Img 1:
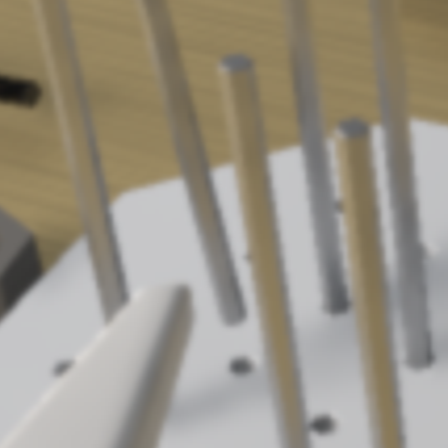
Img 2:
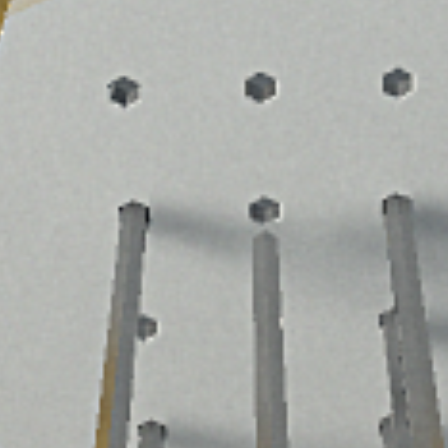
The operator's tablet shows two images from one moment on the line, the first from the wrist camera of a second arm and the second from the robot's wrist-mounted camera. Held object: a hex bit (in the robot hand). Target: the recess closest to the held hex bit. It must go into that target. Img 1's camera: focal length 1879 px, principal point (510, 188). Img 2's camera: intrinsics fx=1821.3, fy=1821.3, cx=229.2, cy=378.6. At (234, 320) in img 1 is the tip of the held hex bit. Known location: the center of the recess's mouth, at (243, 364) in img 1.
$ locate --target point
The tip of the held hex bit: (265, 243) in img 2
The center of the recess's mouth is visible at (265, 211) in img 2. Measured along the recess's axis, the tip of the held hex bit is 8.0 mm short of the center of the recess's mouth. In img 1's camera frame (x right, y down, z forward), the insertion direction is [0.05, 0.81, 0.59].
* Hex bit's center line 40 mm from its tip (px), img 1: (166, 58)
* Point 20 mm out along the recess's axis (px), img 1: (223, 251)
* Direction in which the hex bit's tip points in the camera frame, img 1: [0.14, 0.86, 0.49]
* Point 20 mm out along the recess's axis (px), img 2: (266, 294)
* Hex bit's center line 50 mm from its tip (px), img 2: (271, 429)
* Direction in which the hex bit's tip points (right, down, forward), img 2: [0.00, -0.45, 0.89]
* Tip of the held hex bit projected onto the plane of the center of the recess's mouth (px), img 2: (264, 211)
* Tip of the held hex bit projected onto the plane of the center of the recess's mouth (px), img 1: (242, 364)
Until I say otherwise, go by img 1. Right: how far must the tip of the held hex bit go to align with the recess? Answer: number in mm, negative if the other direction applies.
0
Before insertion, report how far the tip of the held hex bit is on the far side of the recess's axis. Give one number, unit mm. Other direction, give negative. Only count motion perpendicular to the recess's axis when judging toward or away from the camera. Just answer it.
0
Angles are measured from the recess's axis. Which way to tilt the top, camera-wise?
Toward the camera.
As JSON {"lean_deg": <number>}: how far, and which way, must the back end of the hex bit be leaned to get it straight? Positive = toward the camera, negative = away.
{"lean_deg": 8}
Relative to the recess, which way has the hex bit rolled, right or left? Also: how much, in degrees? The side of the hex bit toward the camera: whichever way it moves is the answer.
Hard to tell from this view: probably between 15° left and 20° right. I'd look again from closer, or from another side.
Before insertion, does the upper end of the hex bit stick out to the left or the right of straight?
left
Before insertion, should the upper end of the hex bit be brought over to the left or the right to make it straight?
right
